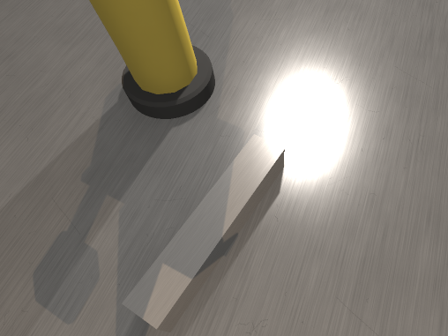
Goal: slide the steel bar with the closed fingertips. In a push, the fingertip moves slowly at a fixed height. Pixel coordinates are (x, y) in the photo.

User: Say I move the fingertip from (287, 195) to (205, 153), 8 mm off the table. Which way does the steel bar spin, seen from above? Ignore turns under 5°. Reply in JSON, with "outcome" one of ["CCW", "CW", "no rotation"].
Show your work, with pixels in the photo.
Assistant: In the photo, it goes mostly left.
The center of mass is at (215, 224).
The push's line passes above the center of mass.
Pushing left, above the center of mass, turns it counterclockwise.
Answer: {"outcome": "CCW"}
